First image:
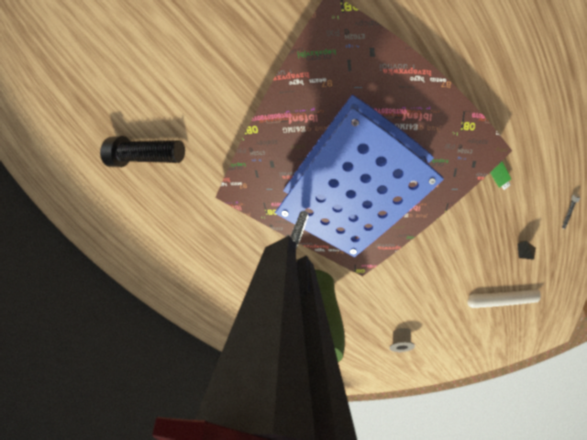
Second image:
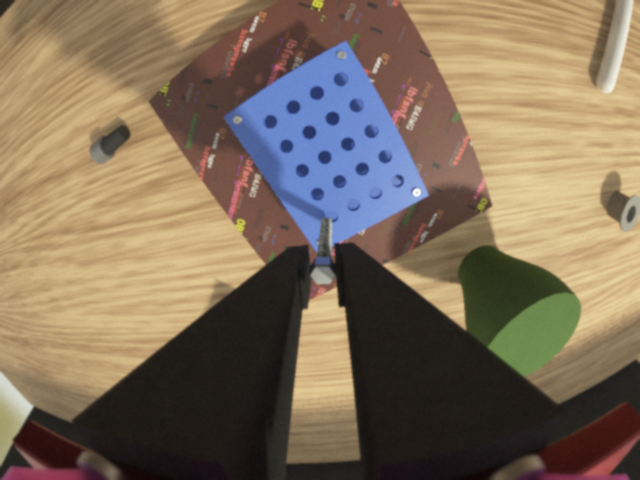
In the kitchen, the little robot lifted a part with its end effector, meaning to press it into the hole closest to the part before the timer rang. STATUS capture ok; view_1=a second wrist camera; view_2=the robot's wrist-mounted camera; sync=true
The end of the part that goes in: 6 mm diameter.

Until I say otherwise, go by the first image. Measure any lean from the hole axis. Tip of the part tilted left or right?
Right

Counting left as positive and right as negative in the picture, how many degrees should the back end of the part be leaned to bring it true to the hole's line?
-4°

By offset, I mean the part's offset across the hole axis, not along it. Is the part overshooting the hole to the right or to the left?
left

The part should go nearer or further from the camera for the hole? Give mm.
Further, 1.4 mm.
